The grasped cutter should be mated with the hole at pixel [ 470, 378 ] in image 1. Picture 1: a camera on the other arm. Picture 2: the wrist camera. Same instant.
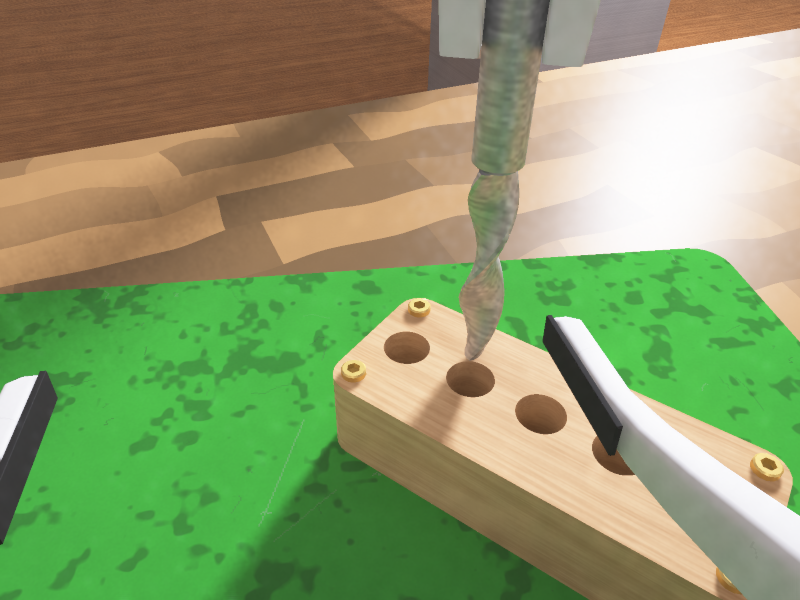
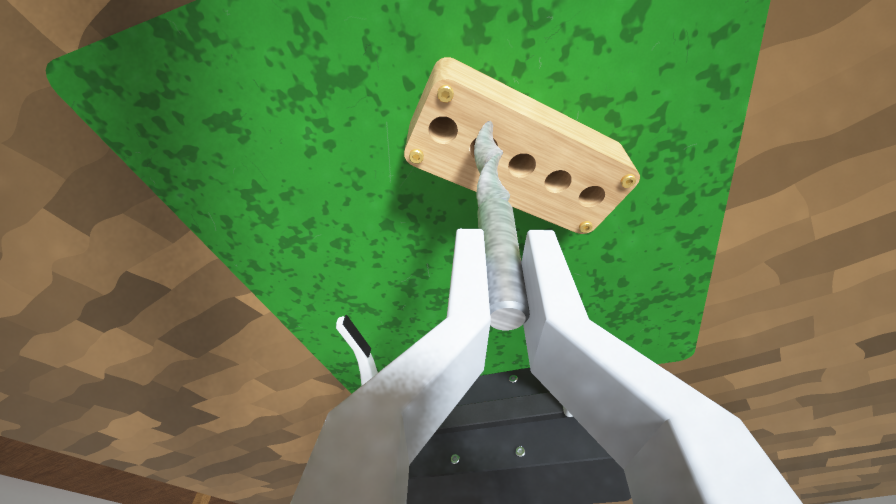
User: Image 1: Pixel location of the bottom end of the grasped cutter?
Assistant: (475, 346)

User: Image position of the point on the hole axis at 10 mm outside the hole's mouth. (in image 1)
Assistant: (474, 349)

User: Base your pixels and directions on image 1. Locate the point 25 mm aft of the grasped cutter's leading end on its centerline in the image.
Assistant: (485, 267)

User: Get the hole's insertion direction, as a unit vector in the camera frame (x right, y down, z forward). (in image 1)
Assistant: [-0.02, 0.77, 0.64]

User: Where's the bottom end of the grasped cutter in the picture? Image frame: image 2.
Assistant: (486, 133)

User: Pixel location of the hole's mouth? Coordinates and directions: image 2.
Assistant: (483, 148)

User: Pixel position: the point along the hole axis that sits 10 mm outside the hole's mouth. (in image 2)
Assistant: (485, 160)

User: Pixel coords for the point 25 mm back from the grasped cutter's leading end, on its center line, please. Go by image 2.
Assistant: (489, 166)

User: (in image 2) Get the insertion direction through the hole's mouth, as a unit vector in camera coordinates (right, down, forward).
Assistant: [0.01, -0.69, 0.73]

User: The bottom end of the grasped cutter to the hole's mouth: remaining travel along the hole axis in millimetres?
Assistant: 3.1 mm

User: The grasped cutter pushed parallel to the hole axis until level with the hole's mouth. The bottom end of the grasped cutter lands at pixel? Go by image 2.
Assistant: (485, 129)

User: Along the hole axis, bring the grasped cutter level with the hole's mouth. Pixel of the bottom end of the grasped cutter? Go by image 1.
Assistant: (474, 354)

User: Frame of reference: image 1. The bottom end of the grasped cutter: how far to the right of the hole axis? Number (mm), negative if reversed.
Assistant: +0.2

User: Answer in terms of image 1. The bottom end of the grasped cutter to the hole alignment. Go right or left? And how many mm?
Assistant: 0.2 mm left

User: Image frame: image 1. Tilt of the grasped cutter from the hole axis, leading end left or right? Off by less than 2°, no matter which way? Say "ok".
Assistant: ok

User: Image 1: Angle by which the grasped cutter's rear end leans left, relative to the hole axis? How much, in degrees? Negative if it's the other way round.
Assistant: 0

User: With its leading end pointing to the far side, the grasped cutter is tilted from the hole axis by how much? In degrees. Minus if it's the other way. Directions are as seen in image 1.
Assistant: 0

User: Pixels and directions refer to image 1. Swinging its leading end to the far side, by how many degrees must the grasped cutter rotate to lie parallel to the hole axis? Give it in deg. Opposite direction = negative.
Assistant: 0

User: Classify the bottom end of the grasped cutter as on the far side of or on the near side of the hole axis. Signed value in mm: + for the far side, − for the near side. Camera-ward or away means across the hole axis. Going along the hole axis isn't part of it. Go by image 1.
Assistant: +8.5
